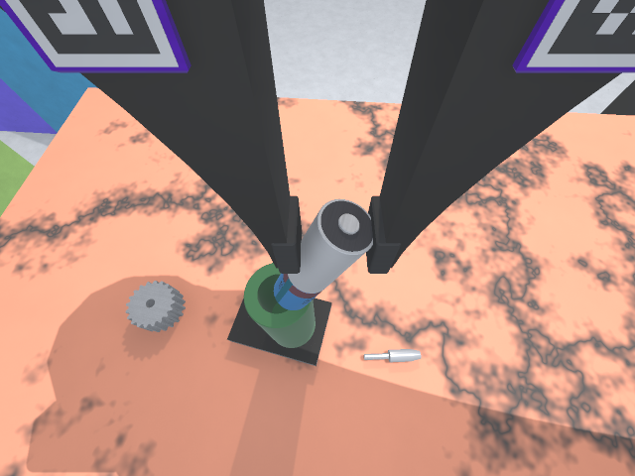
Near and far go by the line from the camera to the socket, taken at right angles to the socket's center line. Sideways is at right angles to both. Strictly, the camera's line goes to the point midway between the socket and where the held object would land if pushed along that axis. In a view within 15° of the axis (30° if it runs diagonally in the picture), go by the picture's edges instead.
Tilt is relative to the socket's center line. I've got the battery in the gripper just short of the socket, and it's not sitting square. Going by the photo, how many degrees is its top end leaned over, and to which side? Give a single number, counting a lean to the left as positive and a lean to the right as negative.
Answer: -18°
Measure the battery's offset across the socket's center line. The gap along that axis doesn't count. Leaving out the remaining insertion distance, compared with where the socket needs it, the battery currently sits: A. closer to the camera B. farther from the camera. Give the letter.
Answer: A
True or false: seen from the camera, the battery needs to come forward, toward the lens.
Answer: False
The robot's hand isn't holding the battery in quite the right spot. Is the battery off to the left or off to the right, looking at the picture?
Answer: It's off to the right.
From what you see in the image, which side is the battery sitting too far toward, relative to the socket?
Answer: The right
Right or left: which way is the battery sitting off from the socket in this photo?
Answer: right
